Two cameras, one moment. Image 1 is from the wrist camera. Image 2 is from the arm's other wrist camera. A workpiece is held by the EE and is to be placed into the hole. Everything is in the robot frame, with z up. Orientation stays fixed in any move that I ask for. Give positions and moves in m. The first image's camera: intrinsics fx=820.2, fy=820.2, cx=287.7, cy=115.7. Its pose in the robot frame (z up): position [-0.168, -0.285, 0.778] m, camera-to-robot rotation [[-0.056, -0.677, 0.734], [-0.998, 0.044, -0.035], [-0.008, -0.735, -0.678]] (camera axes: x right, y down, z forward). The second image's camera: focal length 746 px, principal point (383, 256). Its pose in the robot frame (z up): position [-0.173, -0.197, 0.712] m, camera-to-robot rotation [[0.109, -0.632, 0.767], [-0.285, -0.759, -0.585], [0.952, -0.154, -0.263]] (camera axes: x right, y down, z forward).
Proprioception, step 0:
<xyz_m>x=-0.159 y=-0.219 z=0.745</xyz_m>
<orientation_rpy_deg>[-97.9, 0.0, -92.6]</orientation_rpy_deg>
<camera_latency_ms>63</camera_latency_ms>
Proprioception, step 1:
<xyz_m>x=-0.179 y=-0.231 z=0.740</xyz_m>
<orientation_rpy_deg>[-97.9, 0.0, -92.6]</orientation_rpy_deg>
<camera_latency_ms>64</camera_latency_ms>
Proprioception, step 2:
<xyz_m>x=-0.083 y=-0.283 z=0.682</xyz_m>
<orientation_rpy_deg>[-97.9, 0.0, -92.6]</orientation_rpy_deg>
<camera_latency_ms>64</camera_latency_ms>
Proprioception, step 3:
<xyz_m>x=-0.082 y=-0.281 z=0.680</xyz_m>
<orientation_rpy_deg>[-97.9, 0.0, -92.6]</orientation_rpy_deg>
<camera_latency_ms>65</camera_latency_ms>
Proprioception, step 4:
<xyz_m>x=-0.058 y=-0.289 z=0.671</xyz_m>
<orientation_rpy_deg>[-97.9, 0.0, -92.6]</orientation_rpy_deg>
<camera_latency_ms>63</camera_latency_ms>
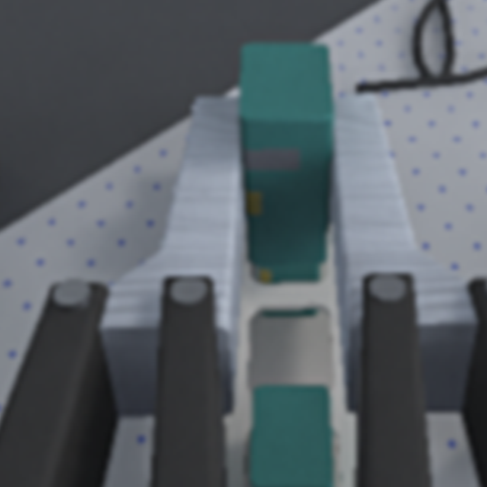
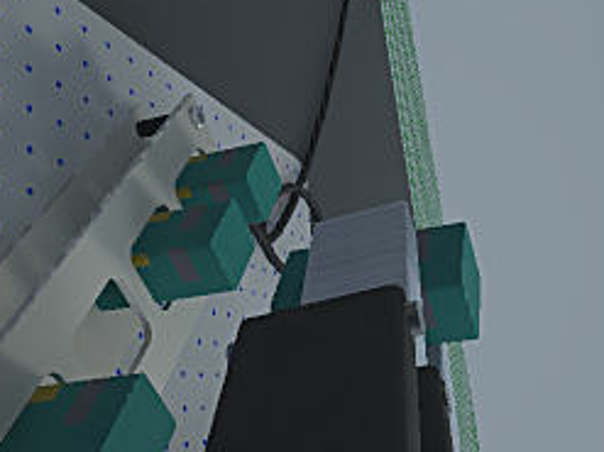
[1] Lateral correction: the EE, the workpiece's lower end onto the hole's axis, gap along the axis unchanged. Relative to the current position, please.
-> x=-0.002 y=0.000 z=0.000
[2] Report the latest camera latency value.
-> 63 ms
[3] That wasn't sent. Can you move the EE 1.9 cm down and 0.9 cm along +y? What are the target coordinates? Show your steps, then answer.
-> Now at x=-0.058 y=-0.289 z=0.671
Move by x=0.000 y=0.009 z=-0.019
x: -0.058 + 0.000 = -0.058
y: -0.289 + 0.009 = -0.280
z: 0.671 - 0.019 = 0.652
Final answer: x=-0.058 y=-0.280 z=0.652
